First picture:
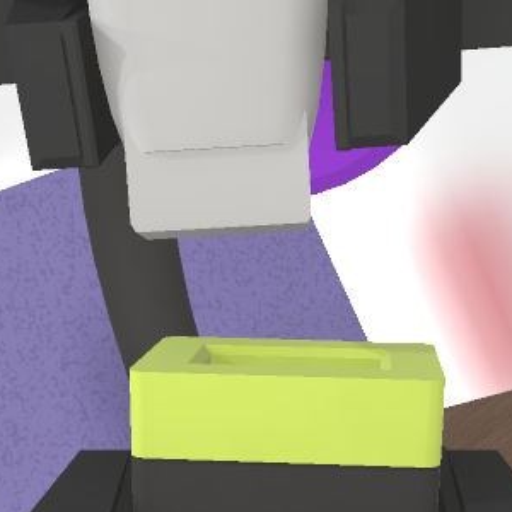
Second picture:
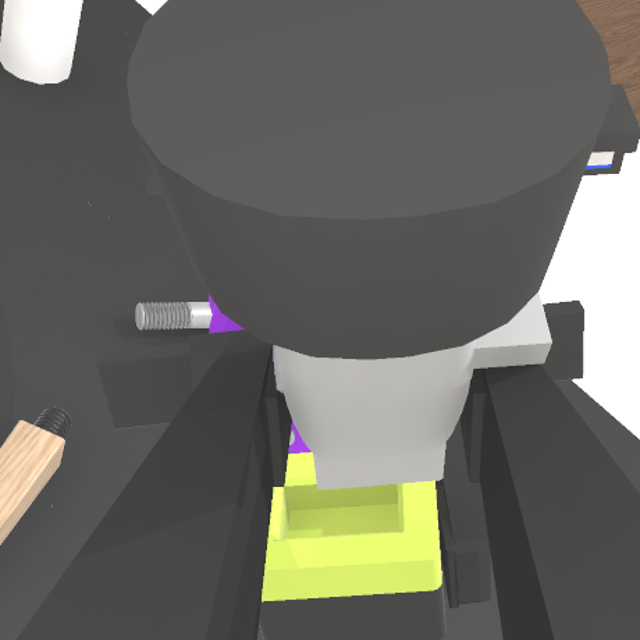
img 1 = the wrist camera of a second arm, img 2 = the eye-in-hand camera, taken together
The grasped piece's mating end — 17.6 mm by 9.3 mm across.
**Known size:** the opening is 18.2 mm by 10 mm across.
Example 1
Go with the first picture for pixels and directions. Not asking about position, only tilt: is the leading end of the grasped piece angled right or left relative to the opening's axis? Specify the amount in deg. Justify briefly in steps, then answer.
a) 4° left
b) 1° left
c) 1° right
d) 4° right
Leading end at (224, 231)
20 mm back along its center line: (211, 23)
If it were straight, that would be at (224, 17)
The difference has a component of 14.4 px left
At about 10.3 px/mm, that's 14.4 / 10.3 = 1.4 mm
Its back end leans asin(1.4 / 20) = 4° that way, so its leading end points right
Answer: d
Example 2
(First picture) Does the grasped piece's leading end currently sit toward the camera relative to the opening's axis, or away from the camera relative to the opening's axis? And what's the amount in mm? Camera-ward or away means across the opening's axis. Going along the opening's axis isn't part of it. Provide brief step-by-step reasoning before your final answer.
The first picture: leading end at (224, 231), opening at (292, 356)
The second picture: leading end at (377, 458), opening at (338, 504)
Let g be the gap along the axis, d the offset away from the first picture's camera, and s the offset to the right in the first picture
s ≈ -7.1 mm
In the first picture it looks 12.4 mm out along the axis: 0.99 g + 0.17 d + 0.01 s = 12.4
In the second picture it looks 5.2 mm out along the axis: 0.61 g - 0.79 d + 0.08 s = 5.2
Solving: g = 12.2 mm, d = 2.1 mm
Answer: Away, 2.1 mm
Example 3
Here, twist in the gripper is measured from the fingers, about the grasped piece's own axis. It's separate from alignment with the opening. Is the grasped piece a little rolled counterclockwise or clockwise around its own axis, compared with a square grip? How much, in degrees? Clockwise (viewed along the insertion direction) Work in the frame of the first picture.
Counterclockwise, 4°
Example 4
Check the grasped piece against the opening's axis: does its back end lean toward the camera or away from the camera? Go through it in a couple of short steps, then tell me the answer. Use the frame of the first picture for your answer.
If it were straight, the grasped piece would be seen about 86° from end-on
It's seen about 95° from end-on
Its back end leans 95 - 86 = 9° away from the camera, so its leading end points toward the camera
Answer: Away
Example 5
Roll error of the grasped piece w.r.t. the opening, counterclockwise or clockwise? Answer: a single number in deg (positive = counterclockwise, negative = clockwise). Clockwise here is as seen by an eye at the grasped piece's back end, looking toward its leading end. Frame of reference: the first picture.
+4
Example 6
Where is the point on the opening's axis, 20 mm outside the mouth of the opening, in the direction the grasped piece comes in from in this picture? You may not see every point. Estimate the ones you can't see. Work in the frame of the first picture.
(296, 152)
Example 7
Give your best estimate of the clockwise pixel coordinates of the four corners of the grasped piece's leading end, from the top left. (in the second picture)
(318, 436), (431, 427), (439, 480), (320, 490)
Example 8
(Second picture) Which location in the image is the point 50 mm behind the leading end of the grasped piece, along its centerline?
(372, 197)
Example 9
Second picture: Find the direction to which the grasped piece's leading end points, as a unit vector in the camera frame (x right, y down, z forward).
[0.00, 0.61, 0.79]
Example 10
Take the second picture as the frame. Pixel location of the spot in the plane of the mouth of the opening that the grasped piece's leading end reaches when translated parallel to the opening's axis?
(385, 509)
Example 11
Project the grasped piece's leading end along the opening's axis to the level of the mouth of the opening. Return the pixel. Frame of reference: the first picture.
(224, 352)
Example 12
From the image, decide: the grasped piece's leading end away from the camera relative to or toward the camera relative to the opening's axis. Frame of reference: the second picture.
Toward
